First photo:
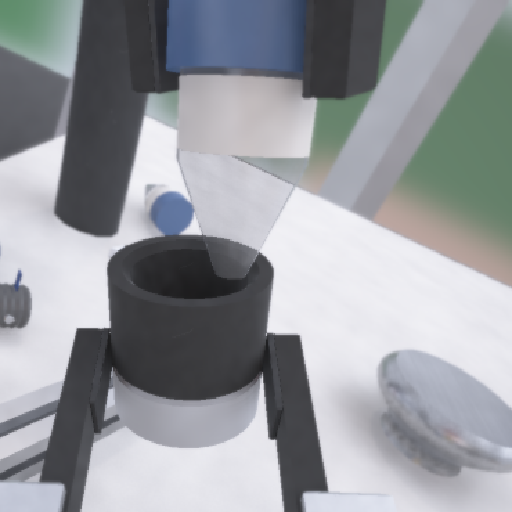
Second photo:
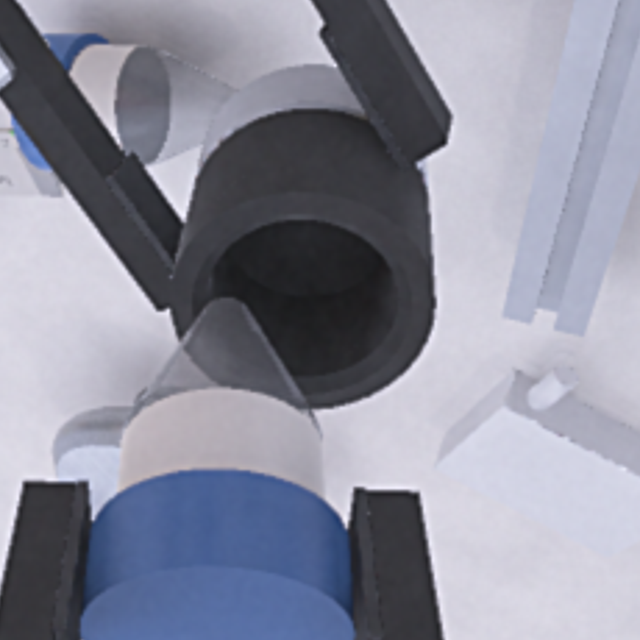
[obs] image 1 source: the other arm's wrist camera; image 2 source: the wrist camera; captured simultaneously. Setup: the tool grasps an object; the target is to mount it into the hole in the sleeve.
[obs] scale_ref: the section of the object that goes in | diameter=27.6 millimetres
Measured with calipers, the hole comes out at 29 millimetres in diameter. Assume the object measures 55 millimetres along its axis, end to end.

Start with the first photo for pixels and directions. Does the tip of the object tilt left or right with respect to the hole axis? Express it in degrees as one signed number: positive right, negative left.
-1
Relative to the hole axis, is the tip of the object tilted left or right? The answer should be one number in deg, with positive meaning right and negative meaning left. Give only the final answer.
-1
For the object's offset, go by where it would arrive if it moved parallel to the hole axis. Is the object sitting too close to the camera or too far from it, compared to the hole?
Too close
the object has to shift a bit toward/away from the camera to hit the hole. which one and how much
away, 5.9 mm
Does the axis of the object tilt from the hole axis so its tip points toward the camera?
Yes
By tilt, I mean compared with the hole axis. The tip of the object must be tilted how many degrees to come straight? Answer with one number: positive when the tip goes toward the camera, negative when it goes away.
-10°
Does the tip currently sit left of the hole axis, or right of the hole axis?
Right
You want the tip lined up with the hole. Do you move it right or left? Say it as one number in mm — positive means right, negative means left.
-9.5
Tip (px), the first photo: (230, 274)
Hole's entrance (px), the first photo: (190, 265)
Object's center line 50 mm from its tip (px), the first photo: (253, 24)
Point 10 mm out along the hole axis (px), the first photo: (191, 226)
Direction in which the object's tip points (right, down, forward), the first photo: [-0.05, 0.92, 0.39]
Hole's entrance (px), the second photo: (300, 310)
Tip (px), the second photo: (226, 314)
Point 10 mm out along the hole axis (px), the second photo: (297, 352)
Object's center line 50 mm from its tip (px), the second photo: (217, 604)
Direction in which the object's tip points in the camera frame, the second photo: [0.04, -0.80, 0.59]
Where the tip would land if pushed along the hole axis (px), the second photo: (226, 310)
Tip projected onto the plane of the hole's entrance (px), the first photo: (230, 278)
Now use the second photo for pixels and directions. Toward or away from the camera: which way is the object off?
Away from the camera
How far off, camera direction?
1.5 mm too far from the camera.
